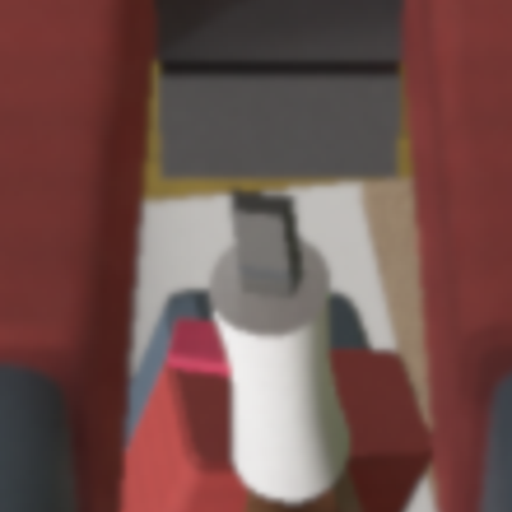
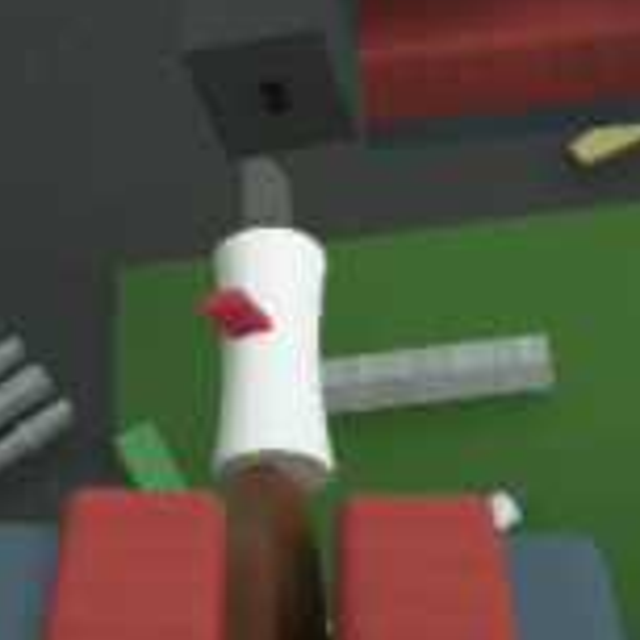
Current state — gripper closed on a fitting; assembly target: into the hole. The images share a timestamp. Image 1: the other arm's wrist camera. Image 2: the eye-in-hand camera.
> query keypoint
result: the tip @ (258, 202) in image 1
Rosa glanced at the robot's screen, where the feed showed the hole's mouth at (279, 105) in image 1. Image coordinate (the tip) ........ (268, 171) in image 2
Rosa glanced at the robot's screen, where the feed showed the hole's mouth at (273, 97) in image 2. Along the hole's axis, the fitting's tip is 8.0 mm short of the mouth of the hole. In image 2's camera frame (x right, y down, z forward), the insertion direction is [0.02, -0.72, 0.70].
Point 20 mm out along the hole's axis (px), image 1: (279, 337)
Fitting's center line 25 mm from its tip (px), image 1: (295, 472)
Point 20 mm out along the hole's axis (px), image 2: (269, 328)
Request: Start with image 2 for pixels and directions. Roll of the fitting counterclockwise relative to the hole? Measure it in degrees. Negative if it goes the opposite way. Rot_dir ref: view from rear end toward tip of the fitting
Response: +11
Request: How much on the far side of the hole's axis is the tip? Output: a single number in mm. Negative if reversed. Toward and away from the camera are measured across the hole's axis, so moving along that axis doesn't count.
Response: -1
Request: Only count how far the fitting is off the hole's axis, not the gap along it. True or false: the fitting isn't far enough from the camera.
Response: True
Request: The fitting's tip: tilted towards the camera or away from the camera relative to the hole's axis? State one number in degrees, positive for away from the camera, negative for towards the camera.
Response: -5
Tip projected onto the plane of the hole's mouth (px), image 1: (258, 106)
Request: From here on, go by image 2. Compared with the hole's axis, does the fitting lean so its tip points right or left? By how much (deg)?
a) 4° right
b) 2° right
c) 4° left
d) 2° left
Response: d
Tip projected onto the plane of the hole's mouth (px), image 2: (270, 86)
